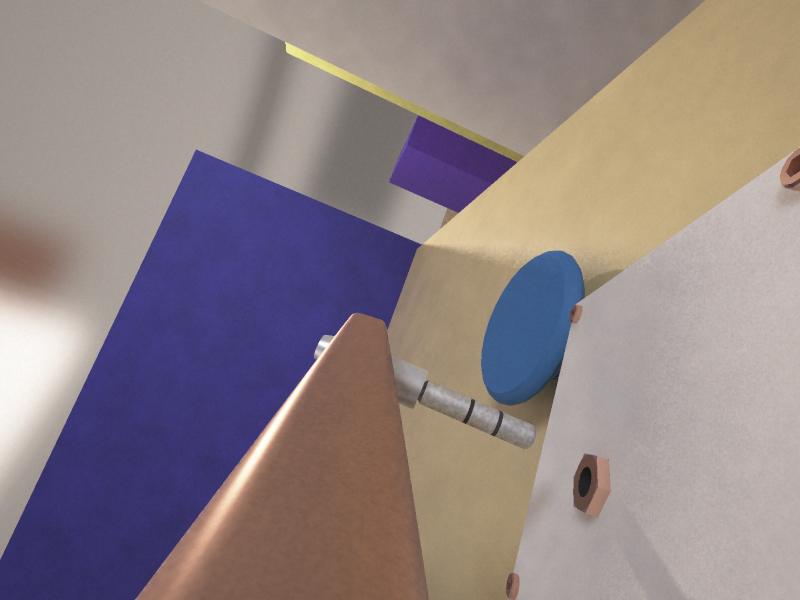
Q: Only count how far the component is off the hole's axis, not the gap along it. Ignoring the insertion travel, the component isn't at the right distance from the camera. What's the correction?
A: Bring it closer to the camera.
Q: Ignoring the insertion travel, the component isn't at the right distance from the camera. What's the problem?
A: It's too far from the camera.
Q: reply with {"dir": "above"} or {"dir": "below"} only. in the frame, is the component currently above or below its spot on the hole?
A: {"dir": "above"}
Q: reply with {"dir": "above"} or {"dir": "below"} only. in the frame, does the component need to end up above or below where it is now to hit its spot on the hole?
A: {"dir": "below"}
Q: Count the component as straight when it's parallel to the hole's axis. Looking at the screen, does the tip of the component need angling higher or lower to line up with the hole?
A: Higher
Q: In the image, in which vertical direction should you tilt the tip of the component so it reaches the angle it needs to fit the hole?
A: Up
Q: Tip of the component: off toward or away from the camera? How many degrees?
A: Away, 3°
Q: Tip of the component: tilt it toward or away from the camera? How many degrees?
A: Toward, 3°
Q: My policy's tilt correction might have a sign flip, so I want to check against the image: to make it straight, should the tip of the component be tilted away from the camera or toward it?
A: The tip should be tilted toward the camera.
